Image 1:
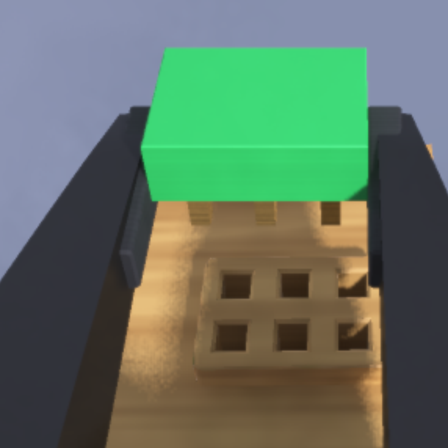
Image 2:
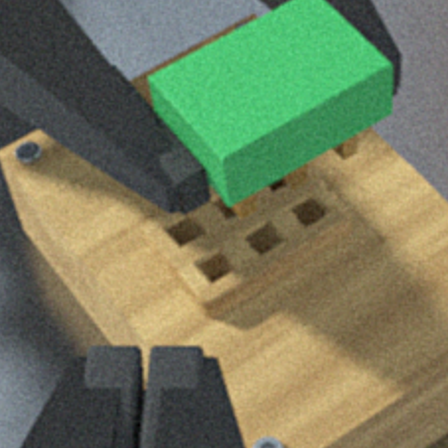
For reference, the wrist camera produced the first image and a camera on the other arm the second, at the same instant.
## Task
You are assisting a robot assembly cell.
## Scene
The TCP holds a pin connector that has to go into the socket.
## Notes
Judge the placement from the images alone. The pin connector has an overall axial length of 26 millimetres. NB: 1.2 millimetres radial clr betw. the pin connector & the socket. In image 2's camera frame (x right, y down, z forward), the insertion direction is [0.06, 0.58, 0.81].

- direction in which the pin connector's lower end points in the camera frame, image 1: [0.00, 0.76, 0.65]
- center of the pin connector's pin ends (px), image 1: (268, 193)
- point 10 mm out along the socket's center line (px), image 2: (243, 190)
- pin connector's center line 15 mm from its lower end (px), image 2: (273, 109)
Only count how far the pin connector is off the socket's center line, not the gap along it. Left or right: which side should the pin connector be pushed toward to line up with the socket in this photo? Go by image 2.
left
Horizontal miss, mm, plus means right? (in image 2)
7.8 mm
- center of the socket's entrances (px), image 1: (293, 308)
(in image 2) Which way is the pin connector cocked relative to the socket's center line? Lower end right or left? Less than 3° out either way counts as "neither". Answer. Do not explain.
neither
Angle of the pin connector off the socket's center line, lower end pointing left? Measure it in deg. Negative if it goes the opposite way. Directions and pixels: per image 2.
0.0
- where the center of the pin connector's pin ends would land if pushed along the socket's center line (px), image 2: (285, 236)
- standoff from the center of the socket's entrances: 25.1 mm
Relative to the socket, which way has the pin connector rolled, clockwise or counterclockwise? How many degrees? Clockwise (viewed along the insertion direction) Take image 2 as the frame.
0.7° clockwise
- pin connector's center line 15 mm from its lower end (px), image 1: (264, 137)
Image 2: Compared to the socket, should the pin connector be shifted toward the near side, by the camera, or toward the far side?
Toward the far side, 5.6 mm.
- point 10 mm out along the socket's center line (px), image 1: (291, 278)
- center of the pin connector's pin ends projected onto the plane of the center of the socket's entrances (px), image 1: (275, 272)
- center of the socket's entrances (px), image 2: (246, 219)
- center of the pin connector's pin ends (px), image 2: (278, 160)
